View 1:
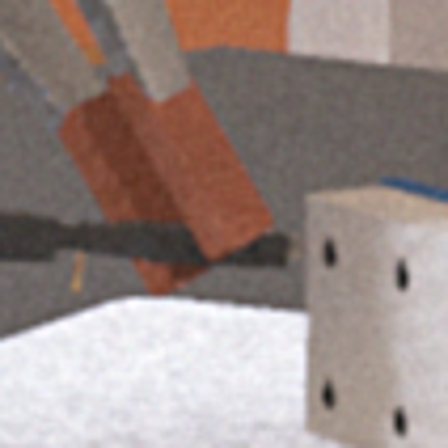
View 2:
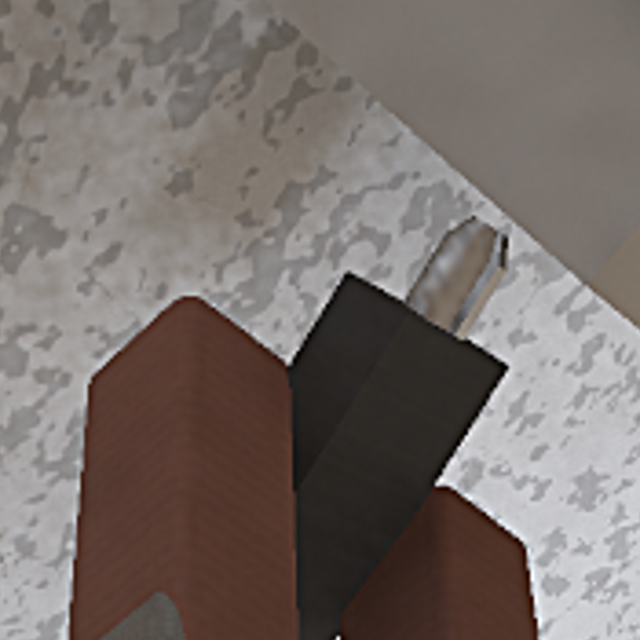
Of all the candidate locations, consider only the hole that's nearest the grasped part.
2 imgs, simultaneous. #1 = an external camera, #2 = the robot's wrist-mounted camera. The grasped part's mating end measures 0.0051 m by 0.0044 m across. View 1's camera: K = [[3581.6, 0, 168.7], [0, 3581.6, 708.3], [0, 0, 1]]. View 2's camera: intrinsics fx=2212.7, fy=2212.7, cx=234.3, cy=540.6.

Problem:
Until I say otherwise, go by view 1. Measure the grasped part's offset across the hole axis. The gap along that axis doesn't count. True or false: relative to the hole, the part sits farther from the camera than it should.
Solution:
True

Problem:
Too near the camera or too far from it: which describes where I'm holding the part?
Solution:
Too far from it.

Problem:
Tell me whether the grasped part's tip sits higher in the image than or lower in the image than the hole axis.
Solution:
higher

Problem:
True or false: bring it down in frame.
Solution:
True

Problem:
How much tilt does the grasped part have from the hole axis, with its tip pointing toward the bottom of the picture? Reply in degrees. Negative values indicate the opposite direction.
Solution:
+7

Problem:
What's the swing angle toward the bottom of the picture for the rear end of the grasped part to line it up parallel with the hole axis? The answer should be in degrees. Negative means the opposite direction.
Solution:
+7

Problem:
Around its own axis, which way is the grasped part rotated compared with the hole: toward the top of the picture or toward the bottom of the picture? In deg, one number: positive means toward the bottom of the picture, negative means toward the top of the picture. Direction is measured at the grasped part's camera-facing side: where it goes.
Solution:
-1

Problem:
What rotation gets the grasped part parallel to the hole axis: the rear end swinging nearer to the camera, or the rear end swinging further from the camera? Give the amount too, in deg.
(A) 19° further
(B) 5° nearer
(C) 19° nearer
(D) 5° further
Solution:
D

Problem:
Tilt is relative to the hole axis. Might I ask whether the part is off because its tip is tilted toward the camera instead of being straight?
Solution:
No
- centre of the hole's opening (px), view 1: [329, 254]
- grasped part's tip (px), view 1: [302, 248]
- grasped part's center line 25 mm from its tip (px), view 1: [191, 243]
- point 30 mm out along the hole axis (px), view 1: [187, 270]
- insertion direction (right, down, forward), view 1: [0.87, -0.16, 0.46]
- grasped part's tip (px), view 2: [489, 225]
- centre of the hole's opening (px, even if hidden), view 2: [550, 251]
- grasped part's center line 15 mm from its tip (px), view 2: [371, 413]
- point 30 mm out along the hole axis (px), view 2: [274, 567]
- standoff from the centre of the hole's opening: 1.3 mm
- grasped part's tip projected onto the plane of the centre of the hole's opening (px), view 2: [501, 210]
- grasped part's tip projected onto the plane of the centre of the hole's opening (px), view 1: [308, 248]

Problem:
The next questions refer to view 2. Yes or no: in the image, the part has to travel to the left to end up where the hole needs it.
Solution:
No

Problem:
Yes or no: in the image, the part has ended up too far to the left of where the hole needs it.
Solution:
Yes
